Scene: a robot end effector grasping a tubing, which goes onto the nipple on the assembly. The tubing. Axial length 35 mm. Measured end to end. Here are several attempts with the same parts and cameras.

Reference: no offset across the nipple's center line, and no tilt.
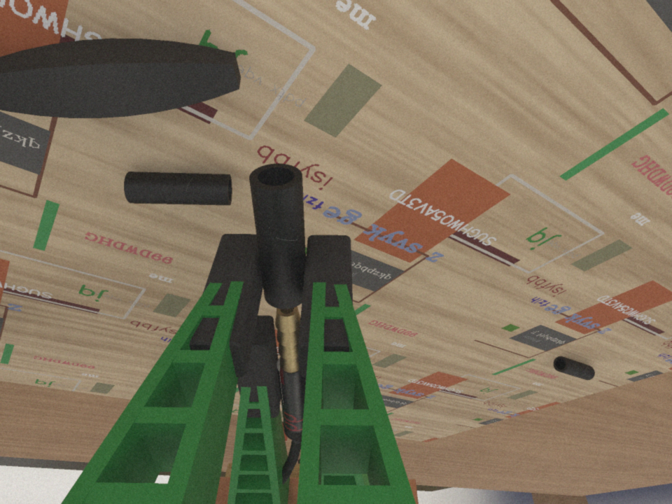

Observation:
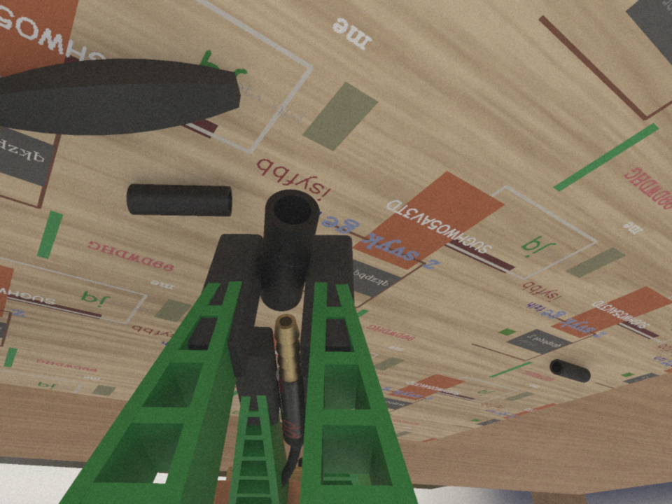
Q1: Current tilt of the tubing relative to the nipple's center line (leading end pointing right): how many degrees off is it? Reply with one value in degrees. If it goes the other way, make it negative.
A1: -6
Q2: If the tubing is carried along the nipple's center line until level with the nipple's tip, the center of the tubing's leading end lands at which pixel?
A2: (283, 315)
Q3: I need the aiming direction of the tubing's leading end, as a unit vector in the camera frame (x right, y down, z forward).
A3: [-0.17, 0.56, 0.81]

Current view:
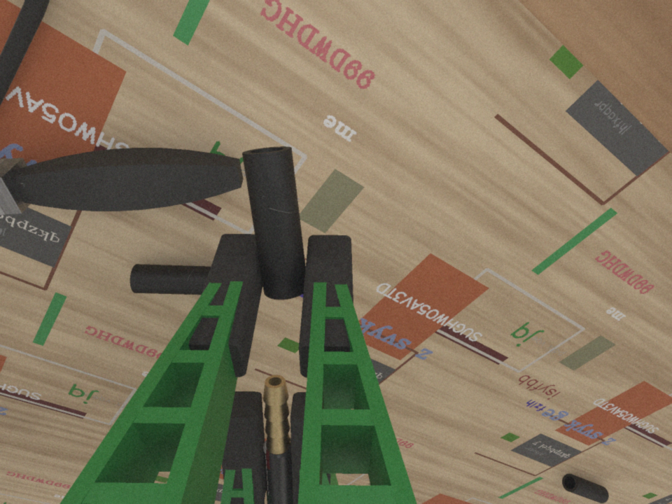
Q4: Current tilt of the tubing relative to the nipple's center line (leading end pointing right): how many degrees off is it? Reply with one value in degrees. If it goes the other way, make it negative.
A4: 5
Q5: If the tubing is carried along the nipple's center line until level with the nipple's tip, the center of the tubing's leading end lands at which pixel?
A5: (289, 382)
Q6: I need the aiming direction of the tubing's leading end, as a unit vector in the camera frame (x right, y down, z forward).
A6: [0.09, 0.94, 0.34]

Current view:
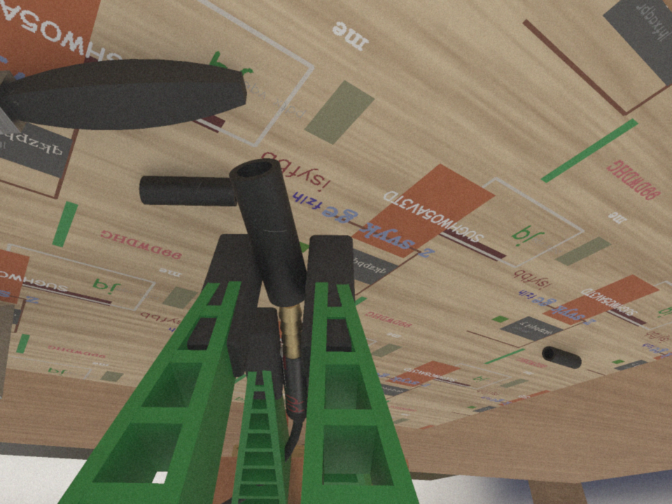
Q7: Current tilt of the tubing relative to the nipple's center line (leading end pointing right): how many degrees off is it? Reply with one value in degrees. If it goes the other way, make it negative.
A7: 9
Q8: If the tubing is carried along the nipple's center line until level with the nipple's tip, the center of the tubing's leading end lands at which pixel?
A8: (293, 332)
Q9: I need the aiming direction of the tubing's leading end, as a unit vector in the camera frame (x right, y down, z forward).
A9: [0.16, 0.82, 0.55]

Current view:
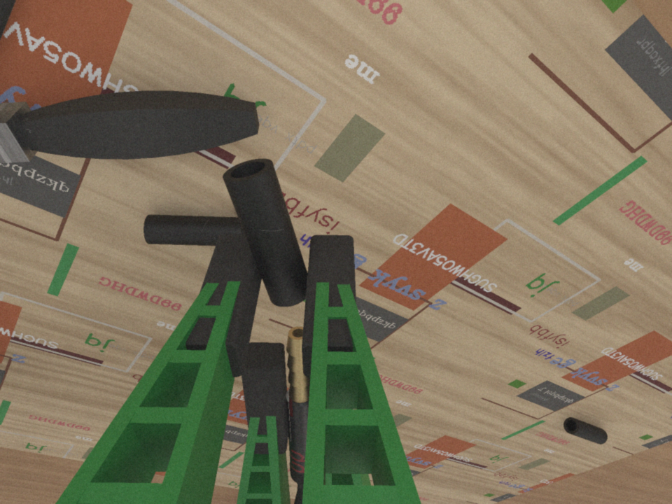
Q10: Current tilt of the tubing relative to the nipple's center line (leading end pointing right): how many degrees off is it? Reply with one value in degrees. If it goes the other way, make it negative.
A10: 13
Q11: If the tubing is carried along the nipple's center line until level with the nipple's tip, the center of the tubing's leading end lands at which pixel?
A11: (293, 336)
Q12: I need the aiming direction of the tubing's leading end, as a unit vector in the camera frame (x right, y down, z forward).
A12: [0.21, 0.81, 0.55]

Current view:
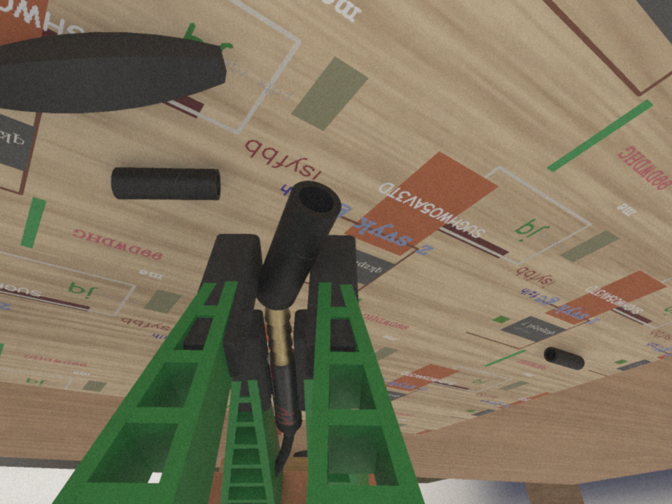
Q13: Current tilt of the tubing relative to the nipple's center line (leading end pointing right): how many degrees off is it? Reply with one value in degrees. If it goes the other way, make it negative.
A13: -18
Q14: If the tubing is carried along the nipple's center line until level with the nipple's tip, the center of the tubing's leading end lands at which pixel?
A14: (276, 302)
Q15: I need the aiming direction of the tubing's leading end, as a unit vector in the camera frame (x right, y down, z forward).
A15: [-0.34, 0.62, 0.70]

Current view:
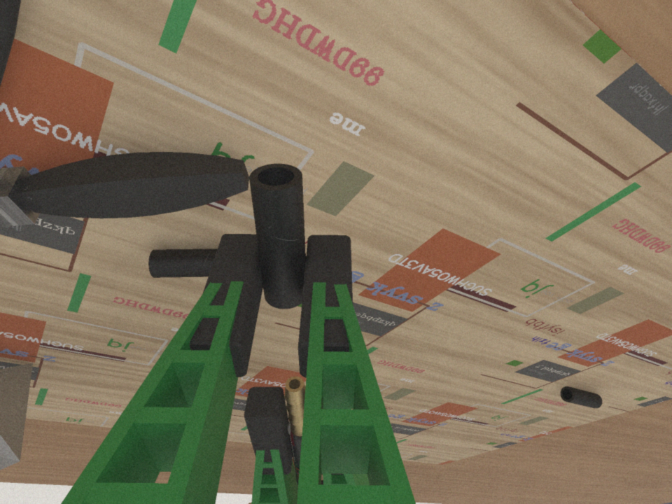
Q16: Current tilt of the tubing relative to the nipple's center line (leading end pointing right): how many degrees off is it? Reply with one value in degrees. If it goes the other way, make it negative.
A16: -2
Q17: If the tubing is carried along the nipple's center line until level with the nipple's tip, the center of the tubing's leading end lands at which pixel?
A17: (297, 376)
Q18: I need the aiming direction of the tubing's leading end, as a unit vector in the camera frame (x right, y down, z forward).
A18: [-0.01, 0.77, 0.64]

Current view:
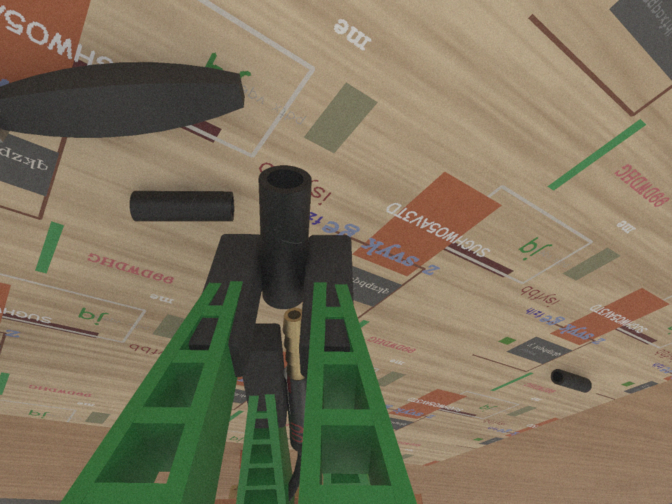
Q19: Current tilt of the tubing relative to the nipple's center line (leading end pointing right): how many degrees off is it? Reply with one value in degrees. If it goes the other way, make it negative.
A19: -4
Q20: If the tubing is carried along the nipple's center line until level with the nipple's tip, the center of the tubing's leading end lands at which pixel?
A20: (286, 319)
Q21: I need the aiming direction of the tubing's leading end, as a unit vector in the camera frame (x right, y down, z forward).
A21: [-0.08, 0.76, 0.65]
